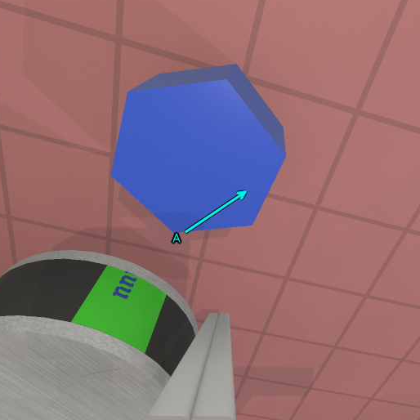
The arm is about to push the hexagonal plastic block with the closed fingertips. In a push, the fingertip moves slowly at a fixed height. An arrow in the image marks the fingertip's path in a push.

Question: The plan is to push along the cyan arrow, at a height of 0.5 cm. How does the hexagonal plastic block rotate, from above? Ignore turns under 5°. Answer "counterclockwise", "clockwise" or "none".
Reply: counterclockwise
